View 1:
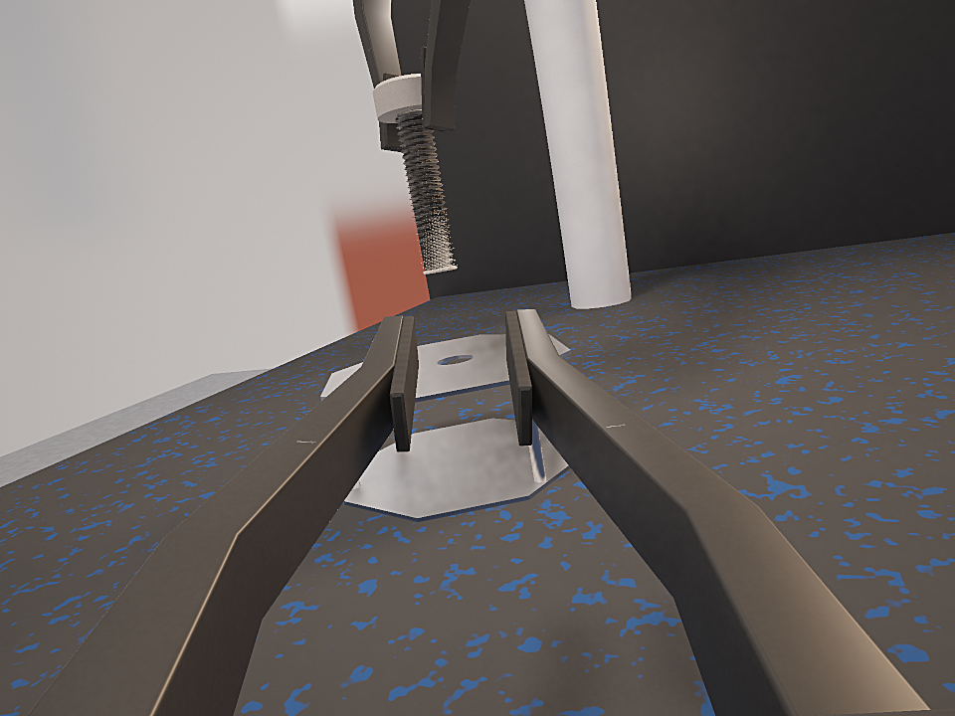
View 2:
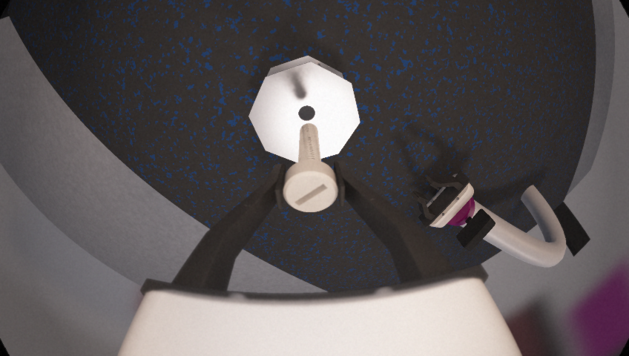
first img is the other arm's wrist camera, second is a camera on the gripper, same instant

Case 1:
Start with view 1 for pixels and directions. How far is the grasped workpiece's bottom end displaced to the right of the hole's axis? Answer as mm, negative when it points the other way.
0.4

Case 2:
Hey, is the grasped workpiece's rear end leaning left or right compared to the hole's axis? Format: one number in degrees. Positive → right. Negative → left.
0

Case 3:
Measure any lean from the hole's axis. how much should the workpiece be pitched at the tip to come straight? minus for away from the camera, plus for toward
-3°

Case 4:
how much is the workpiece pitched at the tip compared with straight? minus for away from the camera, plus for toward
+3°

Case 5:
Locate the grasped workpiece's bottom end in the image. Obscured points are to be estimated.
(440,271)

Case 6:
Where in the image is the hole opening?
(455,359)

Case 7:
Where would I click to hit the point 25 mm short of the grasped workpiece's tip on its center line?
(430,215)

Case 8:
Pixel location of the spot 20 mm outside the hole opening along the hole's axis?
(447,317)

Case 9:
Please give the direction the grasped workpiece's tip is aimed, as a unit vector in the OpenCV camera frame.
[0.17, 0.97, 0.16]

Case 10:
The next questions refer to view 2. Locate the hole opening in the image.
(306,113)

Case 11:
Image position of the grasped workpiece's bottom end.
(308,130)

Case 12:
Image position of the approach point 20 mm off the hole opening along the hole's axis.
(307,121)

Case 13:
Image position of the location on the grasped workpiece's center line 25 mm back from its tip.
(309,145)

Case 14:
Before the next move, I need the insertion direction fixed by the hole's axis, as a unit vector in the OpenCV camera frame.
[-0.08, -0.63, 0.77]

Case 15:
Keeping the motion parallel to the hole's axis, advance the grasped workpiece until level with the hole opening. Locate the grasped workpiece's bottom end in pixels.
(306,112)

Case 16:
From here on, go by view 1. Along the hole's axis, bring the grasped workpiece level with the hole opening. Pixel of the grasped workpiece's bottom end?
(455,359)
